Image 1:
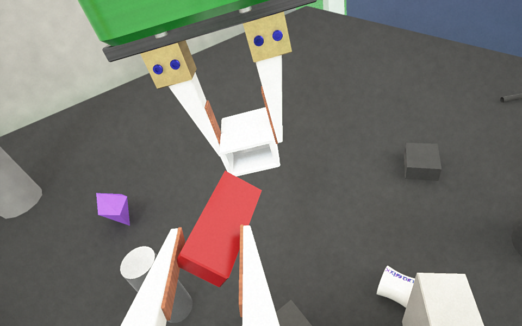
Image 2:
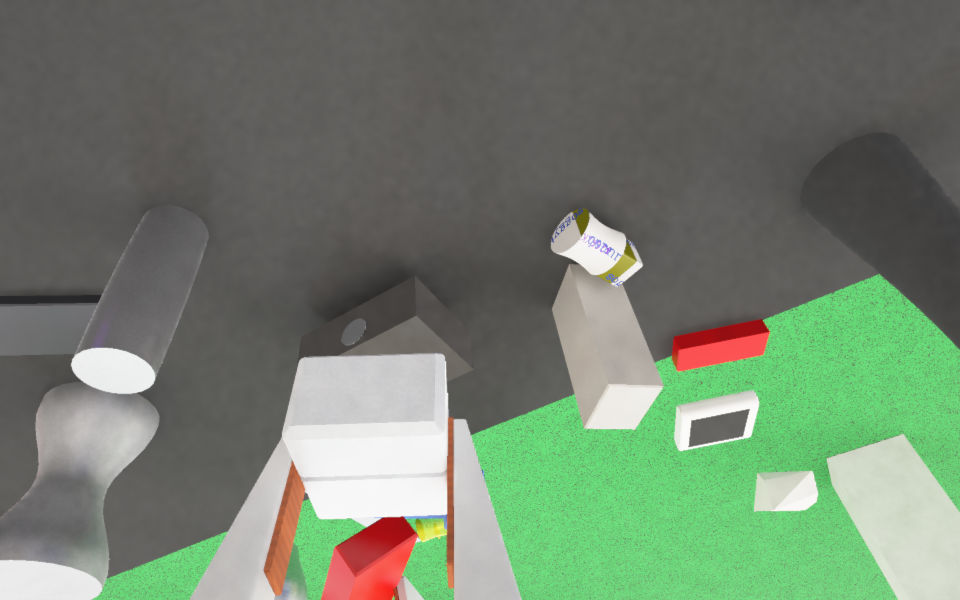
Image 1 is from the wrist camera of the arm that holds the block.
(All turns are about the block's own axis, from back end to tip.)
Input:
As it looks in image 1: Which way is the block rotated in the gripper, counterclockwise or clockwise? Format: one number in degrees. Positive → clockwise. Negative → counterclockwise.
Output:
26.8

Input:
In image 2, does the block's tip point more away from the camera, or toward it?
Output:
toward

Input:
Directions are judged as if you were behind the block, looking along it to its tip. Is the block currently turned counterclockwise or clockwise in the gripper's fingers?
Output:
clockwise

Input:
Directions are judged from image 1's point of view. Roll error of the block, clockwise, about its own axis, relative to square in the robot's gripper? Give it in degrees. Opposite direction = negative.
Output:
26.8
